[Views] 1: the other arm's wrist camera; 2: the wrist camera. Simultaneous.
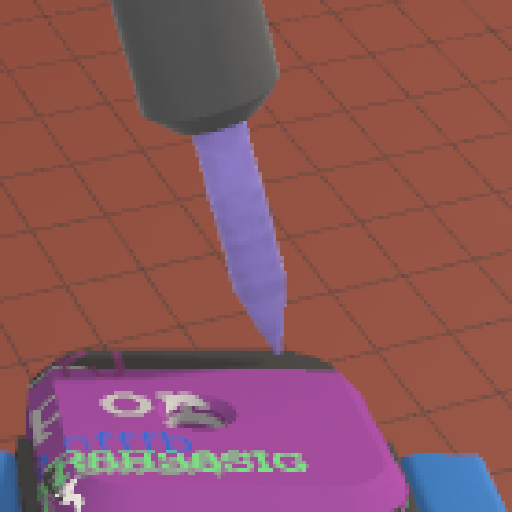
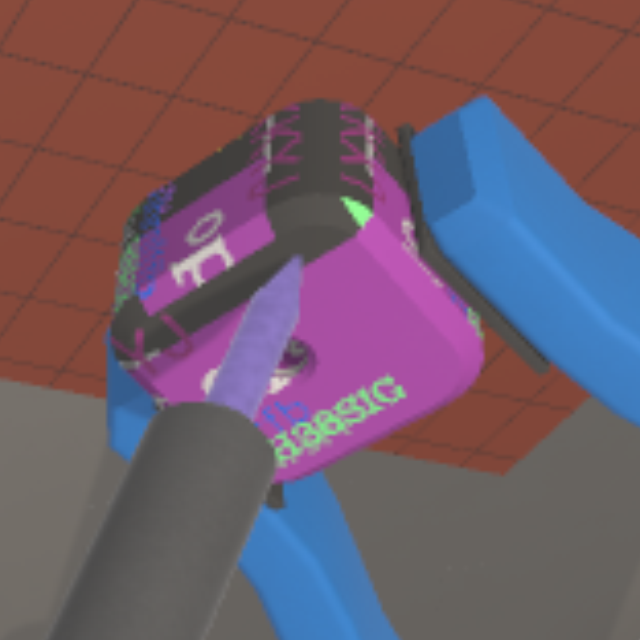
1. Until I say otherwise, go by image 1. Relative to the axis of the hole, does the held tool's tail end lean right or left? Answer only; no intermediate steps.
Left

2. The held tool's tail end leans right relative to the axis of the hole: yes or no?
No

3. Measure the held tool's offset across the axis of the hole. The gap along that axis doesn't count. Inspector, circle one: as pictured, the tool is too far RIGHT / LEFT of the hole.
Right

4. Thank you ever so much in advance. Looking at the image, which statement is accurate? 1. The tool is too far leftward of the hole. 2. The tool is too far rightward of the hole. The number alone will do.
2

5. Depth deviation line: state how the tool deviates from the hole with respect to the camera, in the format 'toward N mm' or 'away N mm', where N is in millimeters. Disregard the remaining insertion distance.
away 10.4 mm

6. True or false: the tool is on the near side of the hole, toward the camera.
False

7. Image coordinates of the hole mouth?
(196, 411)

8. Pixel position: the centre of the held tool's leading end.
(277, 352)

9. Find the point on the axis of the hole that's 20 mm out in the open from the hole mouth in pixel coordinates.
(219, 167)

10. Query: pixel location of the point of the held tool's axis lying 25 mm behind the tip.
(202, 66)

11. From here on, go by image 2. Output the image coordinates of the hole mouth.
(281, 363)

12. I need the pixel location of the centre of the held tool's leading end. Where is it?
(297, 258)

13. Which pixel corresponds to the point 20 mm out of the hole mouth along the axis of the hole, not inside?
(277, 508)

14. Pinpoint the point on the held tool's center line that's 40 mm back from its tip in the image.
(137, 611)

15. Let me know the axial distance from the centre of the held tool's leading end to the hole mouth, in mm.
0.9 mm

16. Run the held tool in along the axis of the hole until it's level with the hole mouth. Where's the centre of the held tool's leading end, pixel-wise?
(297, 252)

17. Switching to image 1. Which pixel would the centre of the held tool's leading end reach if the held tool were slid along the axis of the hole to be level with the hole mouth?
(276, 361)
